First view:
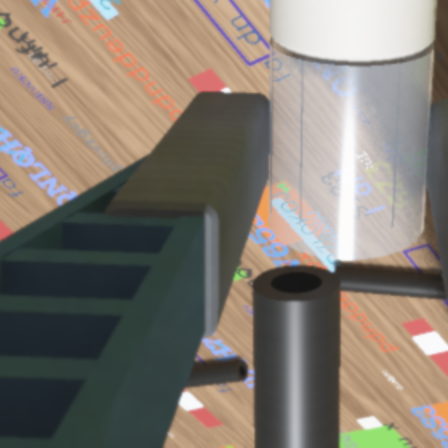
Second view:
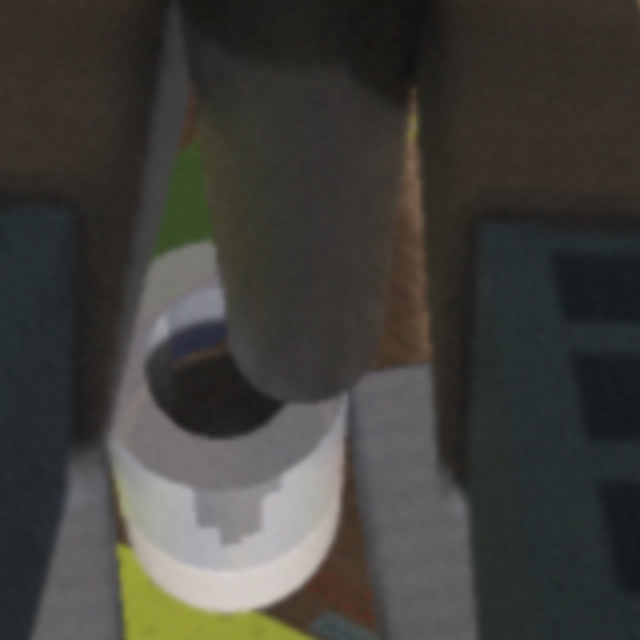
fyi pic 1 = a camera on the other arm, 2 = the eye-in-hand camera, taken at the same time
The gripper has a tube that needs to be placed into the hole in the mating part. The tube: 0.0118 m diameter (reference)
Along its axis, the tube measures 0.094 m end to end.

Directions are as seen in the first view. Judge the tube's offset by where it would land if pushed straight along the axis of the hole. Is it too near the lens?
Yes

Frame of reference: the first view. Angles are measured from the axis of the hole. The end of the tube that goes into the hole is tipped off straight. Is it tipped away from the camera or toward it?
away

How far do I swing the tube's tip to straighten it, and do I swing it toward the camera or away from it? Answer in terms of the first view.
7°, toward the camera

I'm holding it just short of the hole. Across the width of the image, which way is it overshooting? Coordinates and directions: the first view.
To the left.
